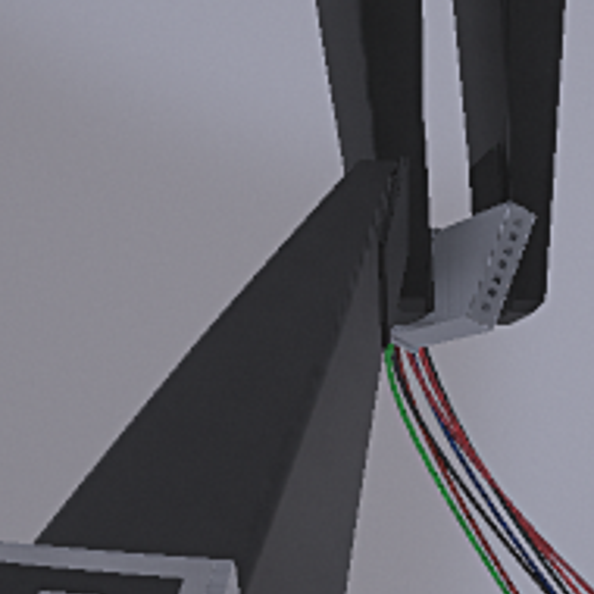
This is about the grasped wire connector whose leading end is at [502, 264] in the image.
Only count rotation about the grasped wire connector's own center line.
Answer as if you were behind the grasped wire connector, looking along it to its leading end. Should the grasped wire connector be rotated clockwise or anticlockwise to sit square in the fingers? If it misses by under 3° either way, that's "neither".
clockwise
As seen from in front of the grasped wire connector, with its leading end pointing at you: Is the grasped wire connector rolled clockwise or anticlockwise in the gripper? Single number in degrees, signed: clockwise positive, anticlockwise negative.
26
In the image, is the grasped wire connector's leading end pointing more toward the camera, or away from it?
toward
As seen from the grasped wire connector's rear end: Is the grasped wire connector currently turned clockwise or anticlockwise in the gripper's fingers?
anticlockwise
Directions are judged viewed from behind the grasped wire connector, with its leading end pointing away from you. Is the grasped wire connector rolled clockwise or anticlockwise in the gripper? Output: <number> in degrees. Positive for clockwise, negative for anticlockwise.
-26
